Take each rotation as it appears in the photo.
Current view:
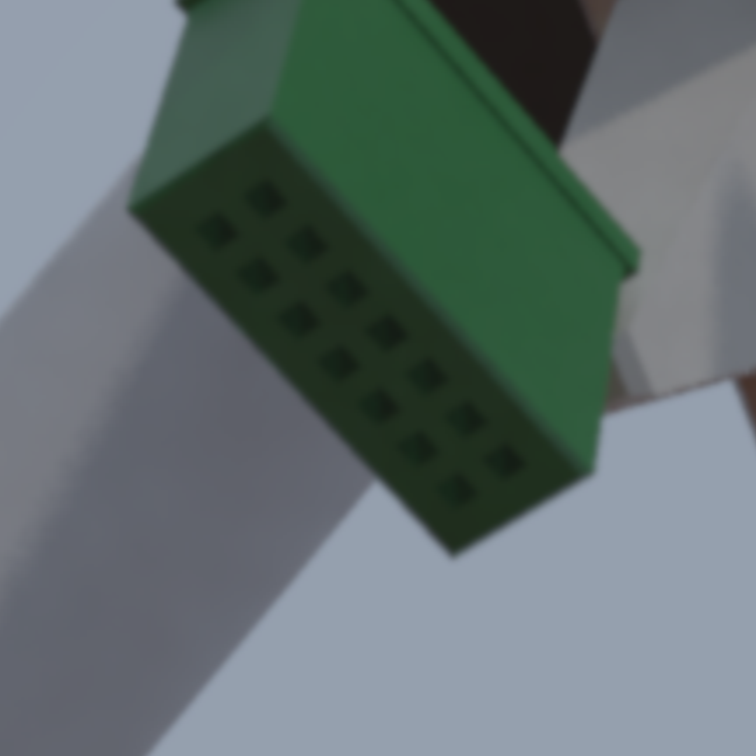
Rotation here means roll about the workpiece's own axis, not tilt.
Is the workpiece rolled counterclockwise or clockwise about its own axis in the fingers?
counterclockwise
